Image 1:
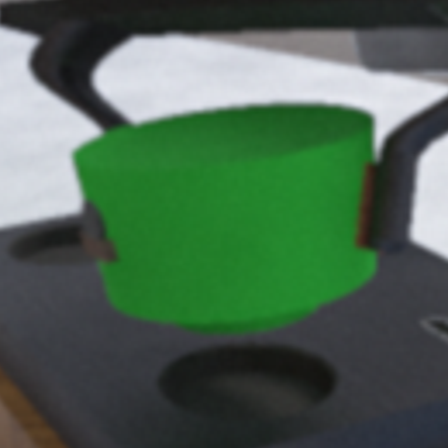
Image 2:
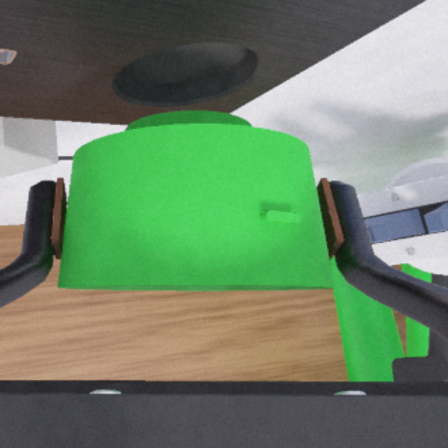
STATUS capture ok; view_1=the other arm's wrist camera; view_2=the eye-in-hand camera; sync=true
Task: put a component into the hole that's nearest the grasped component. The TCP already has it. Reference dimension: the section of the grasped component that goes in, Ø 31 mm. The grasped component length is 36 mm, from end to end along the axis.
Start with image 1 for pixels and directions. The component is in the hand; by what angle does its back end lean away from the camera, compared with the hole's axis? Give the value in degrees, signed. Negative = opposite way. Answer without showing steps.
3

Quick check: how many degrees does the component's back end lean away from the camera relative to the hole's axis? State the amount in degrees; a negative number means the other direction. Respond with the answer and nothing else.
3

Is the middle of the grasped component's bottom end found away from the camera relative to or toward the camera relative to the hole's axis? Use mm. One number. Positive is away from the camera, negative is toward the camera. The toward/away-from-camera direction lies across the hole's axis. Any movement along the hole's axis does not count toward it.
2.9

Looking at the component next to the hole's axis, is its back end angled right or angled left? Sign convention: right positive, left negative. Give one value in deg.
-5

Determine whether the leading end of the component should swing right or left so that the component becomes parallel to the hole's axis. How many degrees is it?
5 degrees left
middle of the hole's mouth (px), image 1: [248, 378]
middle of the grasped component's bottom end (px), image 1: [245, 307]
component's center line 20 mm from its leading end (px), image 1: [233, 210]
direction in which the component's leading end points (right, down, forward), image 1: [0.13, 0.88, 0.46]
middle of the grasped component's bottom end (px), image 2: [187, 132]
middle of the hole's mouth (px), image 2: [186, 79]
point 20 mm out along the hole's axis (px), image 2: [197, 157]
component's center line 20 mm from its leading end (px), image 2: [189, 217]
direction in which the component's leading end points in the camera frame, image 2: [0.00, -0.97, 0.24]
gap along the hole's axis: 14.2 mm
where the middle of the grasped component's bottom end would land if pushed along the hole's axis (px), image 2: [179, 75]
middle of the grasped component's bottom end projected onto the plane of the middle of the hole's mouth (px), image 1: [246, 372]

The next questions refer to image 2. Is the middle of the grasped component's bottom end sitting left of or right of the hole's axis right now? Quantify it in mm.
1.5 mm left

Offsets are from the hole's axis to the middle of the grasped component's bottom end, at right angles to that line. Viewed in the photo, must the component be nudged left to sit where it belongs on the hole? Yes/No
No
